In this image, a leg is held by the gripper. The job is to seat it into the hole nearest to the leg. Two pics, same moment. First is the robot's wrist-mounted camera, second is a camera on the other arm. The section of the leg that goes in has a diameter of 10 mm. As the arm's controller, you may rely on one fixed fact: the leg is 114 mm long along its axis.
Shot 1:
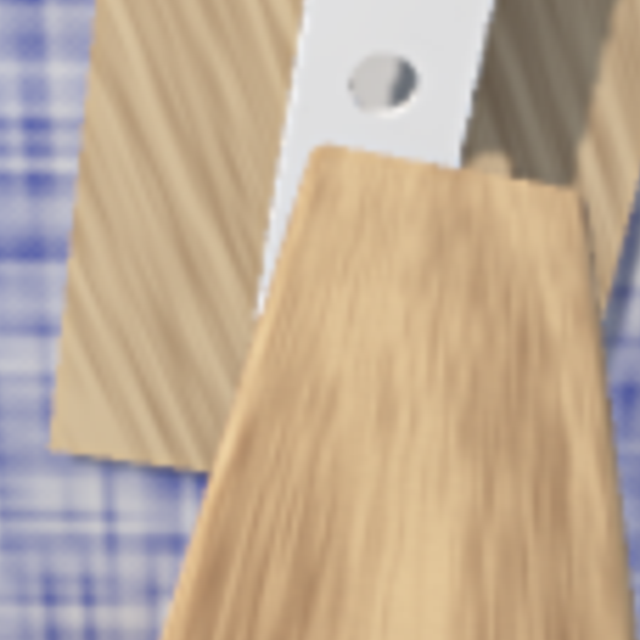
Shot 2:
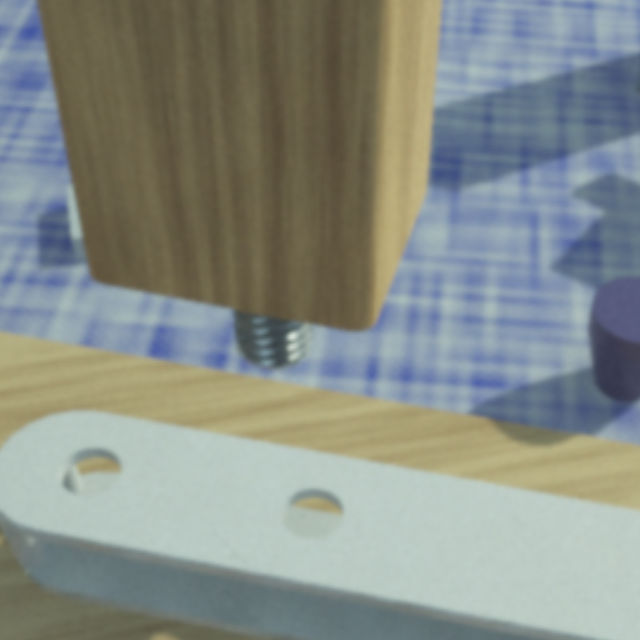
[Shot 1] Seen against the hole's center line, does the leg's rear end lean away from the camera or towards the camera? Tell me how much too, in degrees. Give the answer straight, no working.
Towards, 3°
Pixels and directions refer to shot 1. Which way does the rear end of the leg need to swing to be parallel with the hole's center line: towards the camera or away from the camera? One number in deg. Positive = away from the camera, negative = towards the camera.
3
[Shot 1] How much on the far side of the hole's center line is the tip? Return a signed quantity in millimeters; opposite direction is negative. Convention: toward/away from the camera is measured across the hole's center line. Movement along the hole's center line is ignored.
2
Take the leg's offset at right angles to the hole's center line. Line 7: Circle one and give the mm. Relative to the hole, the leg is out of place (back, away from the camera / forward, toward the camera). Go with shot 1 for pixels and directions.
Back, away from the camera, 2 mm
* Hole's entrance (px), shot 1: (383, 84)
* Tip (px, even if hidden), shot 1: (432, 227)
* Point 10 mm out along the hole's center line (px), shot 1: (384, 111)
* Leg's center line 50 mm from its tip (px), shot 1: (408, 453)
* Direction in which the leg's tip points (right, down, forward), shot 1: [0.09, -0.34, 0.94]
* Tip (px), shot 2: (274, 346)
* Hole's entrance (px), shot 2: (312, 513)
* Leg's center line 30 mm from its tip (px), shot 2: (265, 123)
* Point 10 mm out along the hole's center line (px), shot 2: (309, 474)
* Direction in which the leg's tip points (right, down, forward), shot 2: [-0.08, 0.65, 0.76]
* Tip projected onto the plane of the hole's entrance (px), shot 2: (295, 539)
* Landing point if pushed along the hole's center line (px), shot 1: (420, 98)
